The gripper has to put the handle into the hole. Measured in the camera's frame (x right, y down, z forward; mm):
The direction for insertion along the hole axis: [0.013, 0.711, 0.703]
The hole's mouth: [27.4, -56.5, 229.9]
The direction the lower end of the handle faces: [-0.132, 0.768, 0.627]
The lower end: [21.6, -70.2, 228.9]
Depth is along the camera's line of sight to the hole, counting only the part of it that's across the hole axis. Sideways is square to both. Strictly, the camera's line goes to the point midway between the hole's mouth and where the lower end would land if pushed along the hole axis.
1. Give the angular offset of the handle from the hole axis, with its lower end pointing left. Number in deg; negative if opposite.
8

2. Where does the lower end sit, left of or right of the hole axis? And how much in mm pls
6.5 mm left

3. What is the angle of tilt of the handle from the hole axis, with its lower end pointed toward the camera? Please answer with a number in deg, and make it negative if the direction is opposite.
6

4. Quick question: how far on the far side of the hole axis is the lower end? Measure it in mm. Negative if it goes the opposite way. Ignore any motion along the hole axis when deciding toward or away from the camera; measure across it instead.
8.2
